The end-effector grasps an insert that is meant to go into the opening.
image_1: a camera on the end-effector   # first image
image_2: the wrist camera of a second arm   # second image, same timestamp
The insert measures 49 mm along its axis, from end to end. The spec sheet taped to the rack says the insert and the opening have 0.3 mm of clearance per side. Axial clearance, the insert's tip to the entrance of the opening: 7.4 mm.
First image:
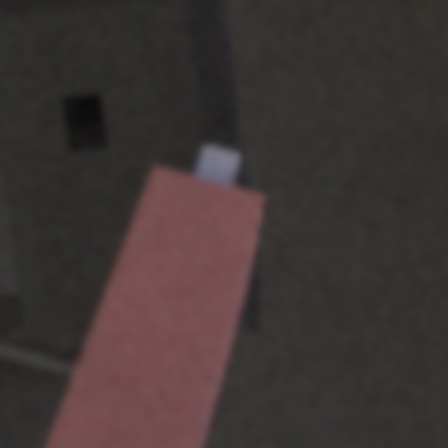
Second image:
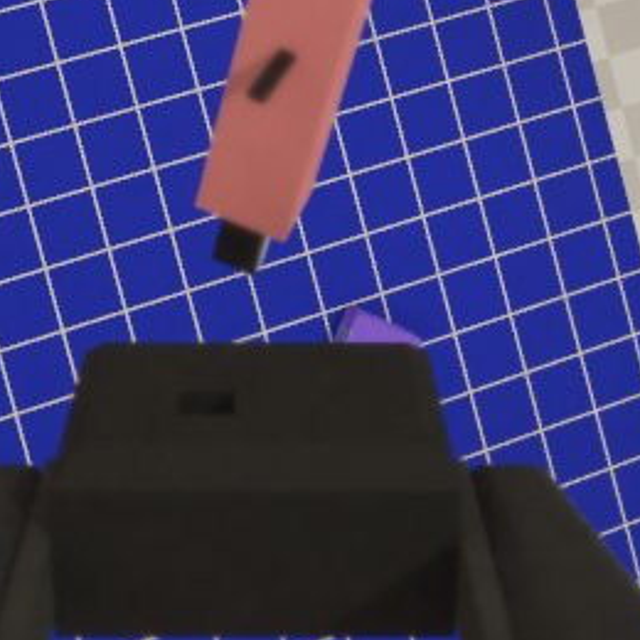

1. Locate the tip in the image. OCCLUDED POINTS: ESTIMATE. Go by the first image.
(218, 170)
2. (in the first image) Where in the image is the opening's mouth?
(84, 123)
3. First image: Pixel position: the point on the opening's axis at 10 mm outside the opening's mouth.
(73, 167)
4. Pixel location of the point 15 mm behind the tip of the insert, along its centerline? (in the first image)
(176, 299)
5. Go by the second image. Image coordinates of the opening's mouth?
(206, 402)
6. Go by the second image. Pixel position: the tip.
(237, 259)
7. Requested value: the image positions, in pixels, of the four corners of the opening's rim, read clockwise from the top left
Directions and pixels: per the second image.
(179, 391), (235, 391), (234, 414), (176, 414)
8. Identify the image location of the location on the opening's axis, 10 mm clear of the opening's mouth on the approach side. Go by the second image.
(204, 293)
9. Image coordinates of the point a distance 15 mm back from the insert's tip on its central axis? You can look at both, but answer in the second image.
(276, 122)
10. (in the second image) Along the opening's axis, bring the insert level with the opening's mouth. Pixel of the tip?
(237, 333)
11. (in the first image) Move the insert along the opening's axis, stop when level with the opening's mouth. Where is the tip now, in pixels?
(220, 137)
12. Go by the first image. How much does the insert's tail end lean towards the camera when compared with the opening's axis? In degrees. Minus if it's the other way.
-16
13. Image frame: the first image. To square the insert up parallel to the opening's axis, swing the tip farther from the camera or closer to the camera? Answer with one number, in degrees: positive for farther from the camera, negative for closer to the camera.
16
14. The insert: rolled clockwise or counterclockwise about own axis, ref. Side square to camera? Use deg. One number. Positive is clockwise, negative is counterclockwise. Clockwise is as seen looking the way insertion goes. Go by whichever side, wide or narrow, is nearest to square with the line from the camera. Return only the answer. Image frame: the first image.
-6
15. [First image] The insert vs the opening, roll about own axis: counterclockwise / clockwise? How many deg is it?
17° clockwise
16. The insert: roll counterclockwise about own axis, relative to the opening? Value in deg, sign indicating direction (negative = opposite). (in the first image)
-17
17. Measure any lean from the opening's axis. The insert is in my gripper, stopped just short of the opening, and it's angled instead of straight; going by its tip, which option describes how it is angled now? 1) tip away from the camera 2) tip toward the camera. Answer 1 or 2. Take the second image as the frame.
1
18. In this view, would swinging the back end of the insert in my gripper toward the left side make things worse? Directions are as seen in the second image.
No
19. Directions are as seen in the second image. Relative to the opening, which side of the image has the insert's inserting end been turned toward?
Left
